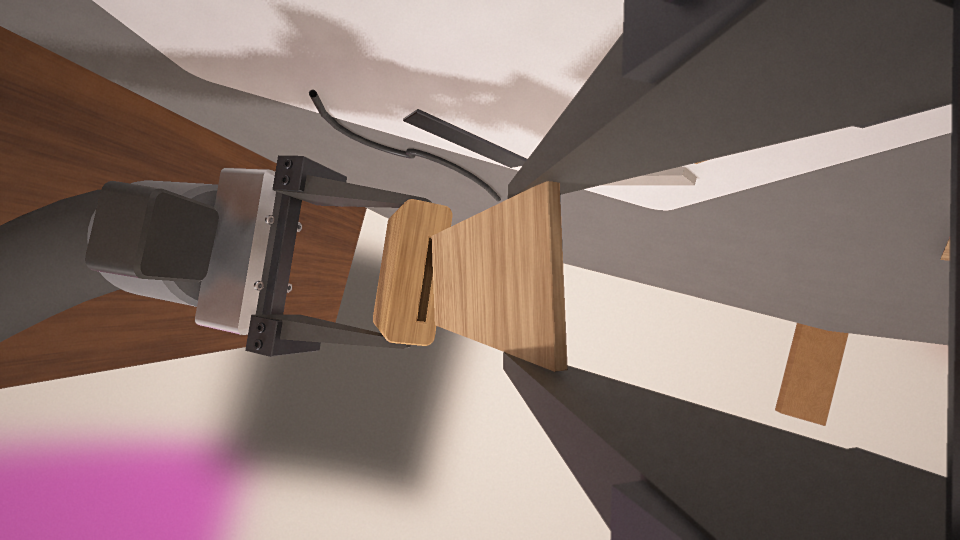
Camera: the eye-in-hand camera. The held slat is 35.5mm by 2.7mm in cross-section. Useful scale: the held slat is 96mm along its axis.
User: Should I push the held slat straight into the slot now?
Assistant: No. Twist the held slat 10.3° clockwise, as seen from its rear end. Then guide it straight in.
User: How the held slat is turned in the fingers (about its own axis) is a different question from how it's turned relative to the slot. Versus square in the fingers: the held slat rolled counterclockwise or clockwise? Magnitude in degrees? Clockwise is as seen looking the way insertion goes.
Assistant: Counterclockwise, 3.5°
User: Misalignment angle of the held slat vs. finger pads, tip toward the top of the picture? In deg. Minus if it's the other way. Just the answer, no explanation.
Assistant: -1.7
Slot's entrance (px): (427, 279)
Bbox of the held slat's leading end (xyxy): [431, 236, 441, 325]
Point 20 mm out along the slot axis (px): (438, 280)
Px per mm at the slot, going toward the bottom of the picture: 2.3
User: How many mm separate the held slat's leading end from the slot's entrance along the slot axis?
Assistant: Hard to tell when looking along the axis: about 11 to 30 mm. A look from the side would help.
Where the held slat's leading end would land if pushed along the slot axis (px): (428, 279)
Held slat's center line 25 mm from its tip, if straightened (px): (452, 281)
